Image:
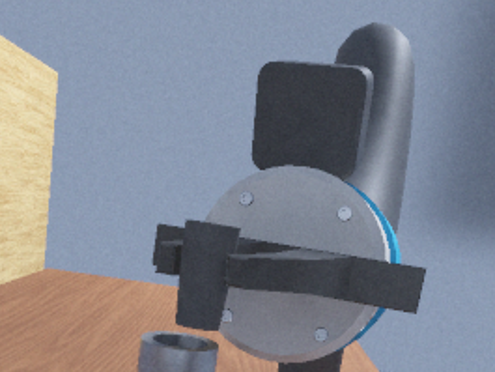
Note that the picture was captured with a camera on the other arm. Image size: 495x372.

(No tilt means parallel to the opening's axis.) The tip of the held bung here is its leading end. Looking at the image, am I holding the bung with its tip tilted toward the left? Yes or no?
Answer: Yes

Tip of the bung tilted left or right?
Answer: Left

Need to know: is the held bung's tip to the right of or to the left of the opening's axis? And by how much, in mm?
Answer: right, 3.3 mm

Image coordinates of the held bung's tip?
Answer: [197, 326]

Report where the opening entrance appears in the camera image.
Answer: [180, 340]

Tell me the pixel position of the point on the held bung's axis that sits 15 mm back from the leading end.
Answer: [207, 259]

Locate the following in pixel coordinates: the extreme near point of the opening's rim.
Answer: [178, 347]

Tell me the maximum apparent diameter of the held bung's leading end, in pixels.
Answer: 44 px

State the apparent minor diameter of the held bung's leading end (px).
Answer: 6 px

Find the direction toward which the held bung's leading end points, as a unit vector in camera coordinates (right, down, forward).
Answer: [-0.16, 0.97, 0.18]

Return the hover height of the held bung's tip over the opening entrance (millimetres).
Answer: 3.3 mm

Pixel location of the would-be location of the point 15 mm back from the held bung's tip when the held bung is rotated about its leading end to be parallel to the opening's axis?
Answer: [205, 259]

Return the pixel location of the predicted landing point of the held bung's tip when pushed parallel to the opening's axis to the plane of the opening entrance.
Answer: [195, 340]
